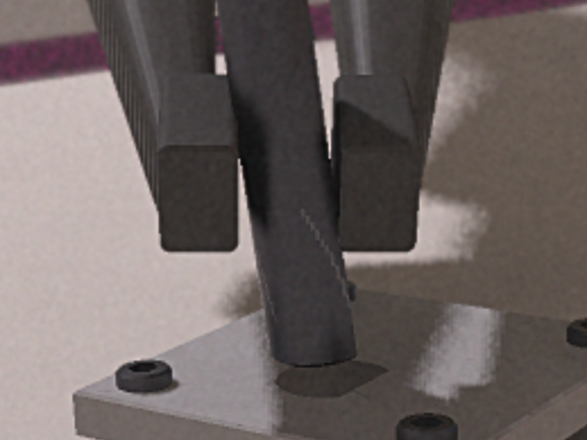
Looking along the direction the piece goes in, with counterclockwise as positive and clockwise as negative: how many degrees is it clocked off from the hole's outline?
38°
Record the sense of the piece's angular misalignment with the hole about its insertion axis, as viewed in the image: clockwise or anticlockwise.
anticlockwise
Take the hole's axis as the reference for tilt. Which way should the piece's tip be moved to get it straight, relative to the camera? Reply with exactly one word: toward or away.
toward
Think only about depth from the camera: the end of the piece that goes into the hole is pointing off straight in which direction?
Away from the camera
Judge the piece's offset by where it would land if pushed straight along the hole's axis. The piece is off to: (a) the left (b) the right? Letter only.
a
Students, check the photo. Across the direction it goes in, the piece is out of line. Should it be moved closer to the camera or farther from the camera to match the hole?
Farther
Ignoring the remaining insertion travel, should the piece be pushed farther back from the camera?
Yes.
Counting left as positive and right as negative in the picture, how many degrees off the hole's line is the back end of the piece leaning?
5°
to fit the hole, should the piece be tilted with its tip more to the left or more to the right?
left
